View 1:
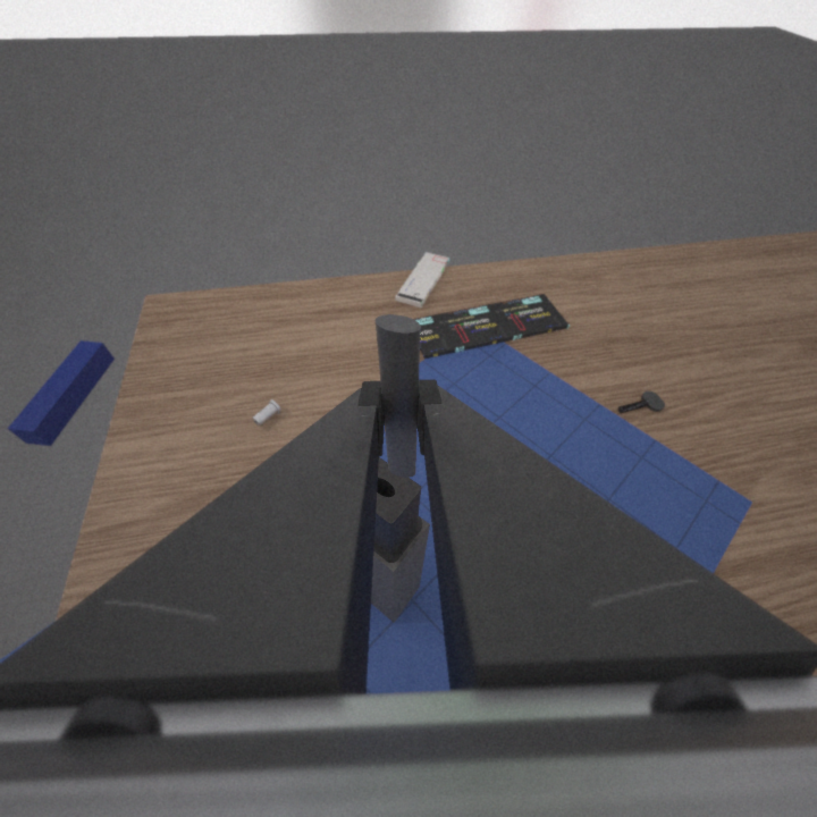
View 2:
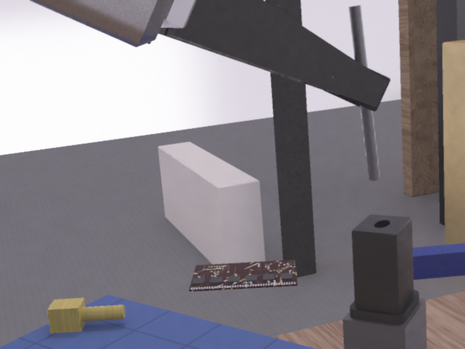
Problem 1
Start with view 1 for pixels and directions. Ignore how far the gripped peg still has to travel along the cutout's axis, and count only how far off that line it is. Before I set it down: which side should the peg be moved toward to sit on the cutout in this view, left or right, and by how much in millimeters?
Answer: Left, 6.3 millimeters

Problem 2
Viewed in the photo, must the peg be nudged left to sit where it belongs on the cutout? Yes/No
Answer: Yes

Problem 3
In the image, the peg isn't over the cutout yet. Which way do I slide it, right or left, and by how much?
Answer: Left, 6.3 mm

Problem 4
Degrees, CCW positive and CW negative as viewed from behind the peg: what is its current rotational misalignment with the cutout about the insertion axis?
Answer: 23°

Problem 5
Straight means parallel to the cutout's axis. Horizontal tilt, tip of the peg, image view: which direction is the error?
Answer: Right

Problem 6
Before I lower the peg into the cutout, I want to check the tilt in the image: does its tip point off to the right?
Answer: Yes

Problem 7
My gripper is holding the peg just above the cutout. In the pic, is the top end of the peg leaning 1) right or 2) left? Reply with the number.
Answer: 2

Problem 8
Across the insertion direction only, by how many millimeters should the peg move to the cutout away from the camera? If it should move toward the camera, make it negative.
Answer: +4.8 mm

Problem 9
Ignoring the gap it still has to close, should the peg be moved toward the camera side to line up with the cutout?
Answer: No

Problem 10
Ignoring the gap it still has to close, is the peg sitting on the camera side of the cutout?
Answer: Yes

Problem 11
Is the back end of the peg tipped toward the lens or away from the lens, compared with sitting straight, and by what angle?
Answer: Toward the lens, 4°

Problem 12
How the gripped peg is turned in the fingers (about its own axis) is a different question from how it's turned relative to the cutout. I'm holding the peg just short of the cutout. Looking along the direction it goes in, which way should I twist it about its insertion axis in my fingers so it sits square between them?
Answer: Counterclockwise

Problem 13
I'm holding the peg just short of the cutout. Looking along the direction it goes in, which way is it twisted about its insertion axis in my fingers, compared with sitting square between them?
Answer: Clockwise

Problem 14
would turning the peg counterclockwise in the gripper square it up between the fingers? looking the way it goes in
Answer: yes
